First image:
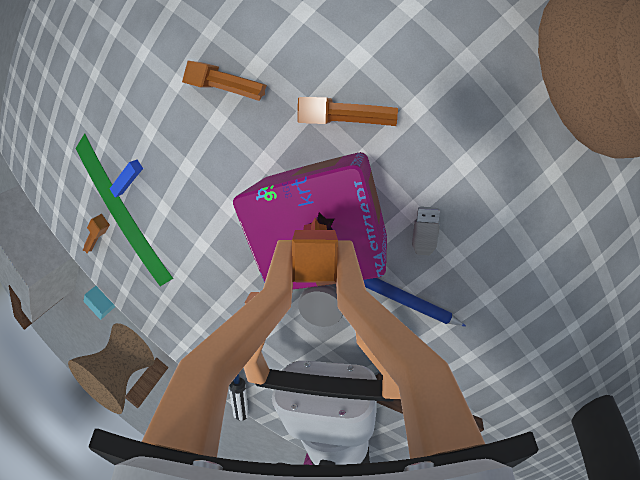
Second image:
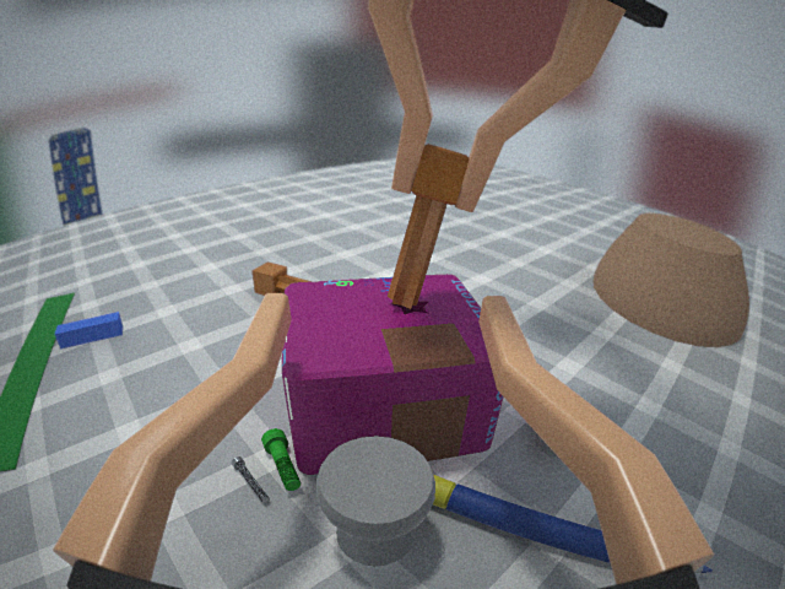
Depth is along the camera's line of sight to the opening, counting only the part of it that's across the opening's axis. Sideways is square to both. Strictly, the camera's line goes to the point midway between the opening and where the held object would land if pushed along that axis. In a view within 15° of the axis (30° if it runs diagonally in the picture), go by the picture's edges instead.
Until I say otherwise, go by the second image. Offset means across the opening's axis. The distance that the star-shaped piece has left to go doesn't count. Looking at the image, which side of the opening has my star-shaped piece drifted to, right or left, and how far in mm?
Left, 3.9 mm

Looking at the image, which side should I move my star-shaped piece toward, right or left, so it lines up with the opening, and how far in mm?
Right, 3.9 mm

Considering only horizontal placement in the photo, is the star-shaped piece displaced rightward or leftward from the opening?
It's displaced leftward.

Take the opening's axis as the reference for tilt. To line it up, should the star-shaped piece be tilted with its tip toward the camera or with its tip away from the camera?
Tilt it 11° with its tip away from the camera.

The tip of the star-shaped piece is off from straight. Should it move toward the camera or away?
away

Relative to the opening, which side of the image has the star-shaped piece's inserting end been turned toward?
Left

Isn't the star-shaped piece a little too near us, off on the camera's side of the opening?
Yes

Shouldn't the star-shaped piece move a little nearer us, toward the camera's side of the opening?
No
